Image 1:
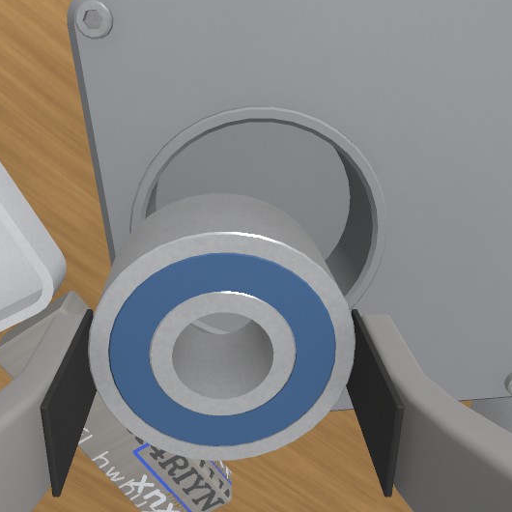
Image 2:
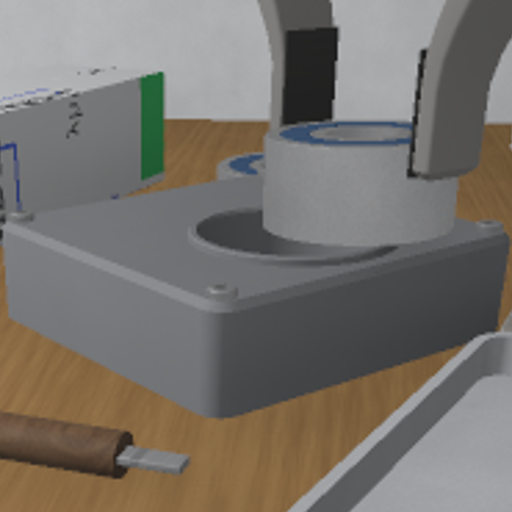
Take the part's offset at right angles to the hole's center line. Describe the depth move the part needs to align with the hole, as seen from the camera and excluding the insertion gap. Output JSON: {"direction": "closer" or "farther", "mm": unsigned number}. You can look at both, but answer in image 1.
{"direction": "closer", "mm": 12.1}

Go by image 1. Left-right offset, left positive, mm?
8.7 mm

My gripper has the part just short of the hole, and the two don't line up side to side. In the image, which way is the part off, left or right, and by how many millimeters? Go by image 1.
Left, 8.7 mm

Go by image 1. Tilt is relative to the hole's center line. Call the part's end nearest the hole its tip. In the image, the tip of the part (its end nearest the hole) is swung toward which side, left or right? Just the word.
left

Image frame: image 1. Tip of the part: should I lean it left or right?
Right.
